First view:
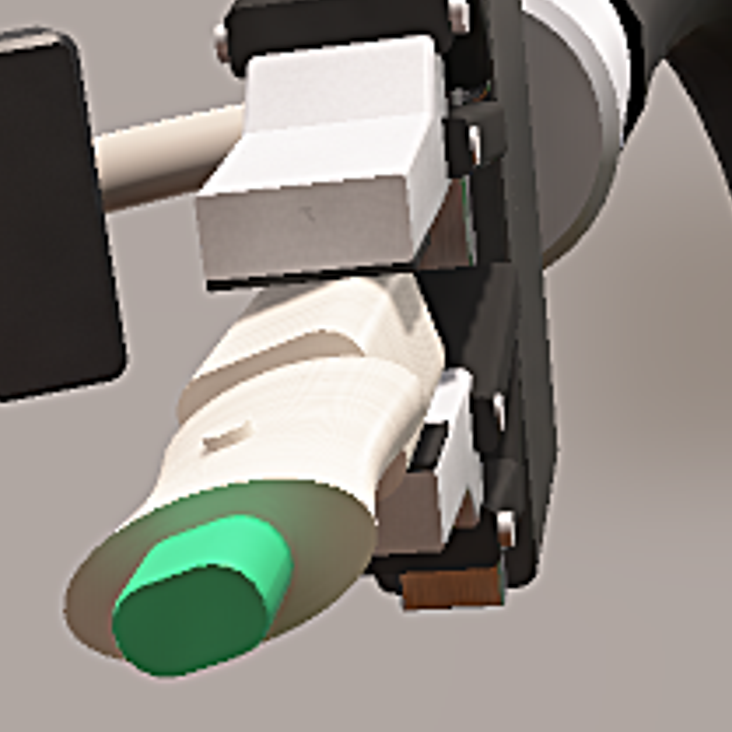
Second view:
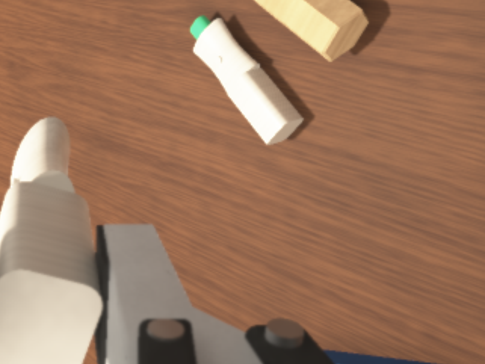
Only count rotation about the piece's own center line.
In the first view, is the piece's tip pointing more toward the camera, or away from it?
Toward
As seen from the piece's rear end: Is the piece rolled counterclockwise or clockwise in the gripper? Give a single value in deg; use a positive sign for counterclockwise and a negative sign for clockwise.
-16
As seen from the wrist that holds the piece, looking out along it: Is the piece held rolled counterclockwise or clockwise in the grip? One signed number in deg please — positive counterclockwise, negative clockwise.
-16
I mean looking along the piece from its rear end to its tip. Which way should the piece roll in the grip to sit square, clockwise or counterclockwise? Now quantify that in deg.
16° counterclockwise
